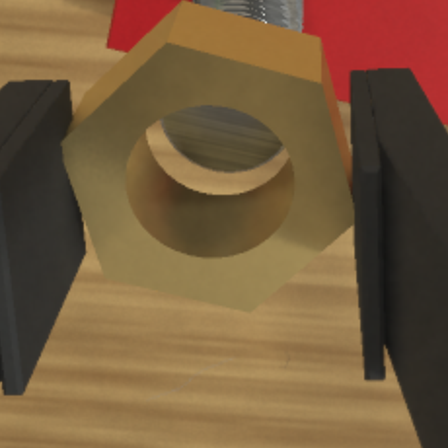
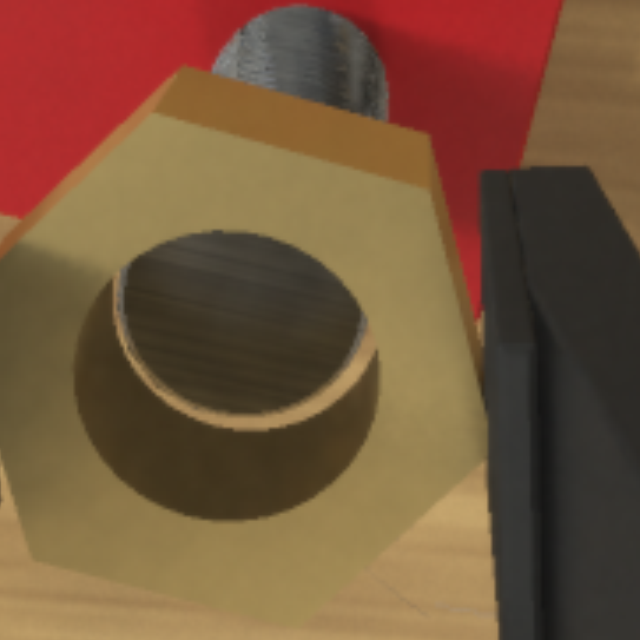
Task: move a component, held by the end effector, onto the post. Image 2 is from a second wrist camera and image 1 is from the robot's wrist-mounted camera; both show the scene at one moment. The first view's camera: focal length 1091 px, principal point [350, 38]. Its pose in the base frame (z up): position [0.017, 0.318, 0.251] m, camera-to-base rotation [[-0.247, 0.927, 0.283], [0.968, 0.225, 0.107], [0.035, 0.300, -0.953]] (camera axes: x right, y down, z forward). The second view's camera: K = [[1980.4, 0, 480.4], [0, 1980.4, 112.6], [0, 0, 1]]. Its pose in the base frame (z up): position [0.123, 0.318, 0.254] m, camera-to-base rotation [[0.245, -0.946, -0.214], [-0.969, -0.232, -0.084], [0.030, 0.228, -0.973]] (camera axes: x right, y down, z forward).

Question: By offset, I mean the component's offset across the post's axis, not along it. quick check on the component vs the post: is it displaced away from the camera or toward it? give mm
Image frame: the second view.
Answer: toward the camera, 1 mm

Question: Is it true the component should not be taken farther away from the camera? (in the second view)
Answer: No

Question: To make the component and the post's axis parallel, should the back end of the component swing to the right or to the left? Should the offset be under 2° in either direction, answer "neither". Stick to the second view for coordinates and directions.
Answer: neither

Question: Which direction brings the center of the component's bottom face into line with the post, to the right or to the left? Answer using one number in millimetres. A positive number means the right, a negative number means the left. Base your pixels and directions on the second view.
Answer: 0
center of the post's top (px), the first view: [228, 110]
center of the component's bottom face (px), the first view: [221, 127]
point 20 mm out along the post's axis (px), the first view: [216, 171]
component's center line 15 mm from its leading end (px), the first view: [211, 176]
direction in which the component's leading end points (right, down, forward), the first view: [-0.04, -0.32, 0.95]
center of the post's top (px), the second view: [243, 302]
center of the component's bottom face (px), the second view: [249, 301]
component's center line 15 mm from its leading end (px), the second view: [230, 368]
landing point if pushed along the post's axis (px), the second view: [252, 288]
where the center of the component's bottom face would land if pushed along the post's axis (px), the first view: [223, 118]
